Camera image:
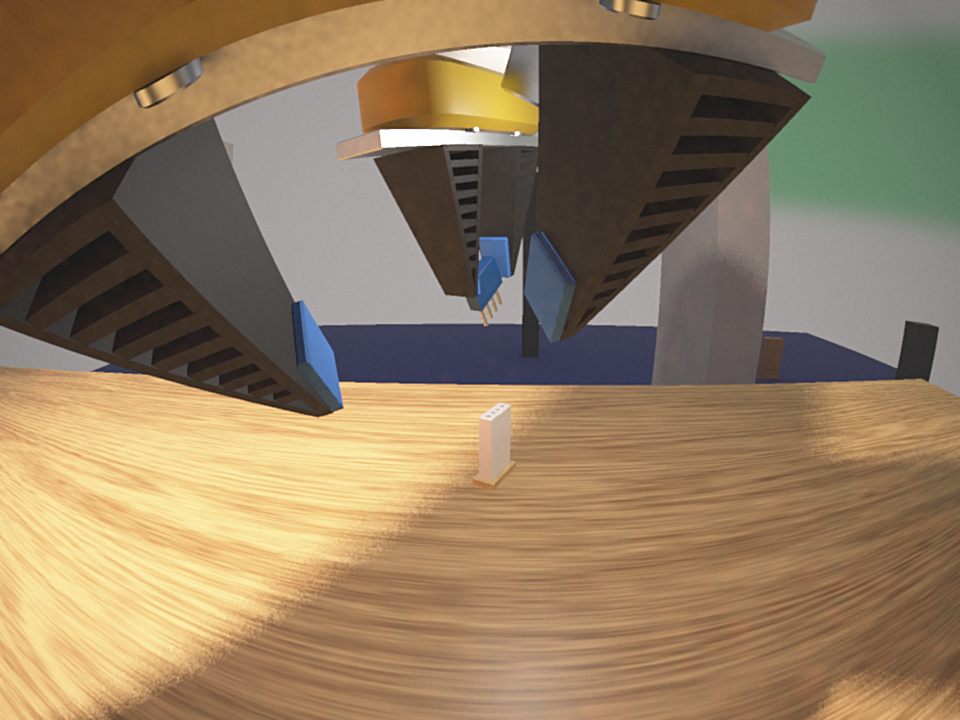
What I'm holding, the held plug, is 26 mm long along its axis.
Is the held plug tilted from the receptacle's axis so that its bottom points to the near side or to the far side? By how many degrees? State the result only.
far side, 29 deg
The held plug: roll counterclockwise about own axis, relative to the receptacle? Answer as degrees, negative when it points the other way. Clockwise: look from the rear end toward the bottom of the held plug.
-3
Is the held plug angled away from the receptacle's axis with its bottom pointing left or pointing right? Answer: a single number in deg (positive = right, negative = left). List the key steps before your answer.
Bottom at [493, 313]
20 mm back along its center line: [481, 279]
If it were straight, that would be at [493, 271]
The difference has a component of 11.9 px left
At about 2.22 px/mm, that's 11.9 / 2.22 = 5.4 mm
Its rear end leans asin(5.4 / 20) = 16° that way, so its bottom points right
=> 16
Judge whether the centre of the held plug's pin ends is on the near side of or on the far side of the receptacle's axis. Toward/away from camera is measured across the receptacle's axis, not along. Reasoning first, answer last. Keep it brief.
Bottom at [493, 313], receptacle at [495, 410]
Gap along the axis ≈ 52.4 mm
Pushed straight in, it lands at [493, 416]
Its miss has a component of 6.2 px to the near side
Scale that way ≈ 0.77 px/mm
Offset = 6.2 / 0.77 = 8.1 mm
=> near side
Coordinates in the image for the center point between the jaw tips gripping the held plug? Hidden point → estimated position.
[481, 284]
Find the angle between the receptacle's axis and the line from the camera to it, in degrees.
67 deg
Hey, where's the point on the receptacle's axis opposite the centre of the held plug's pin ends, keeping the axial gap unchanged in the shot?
[495, 311]
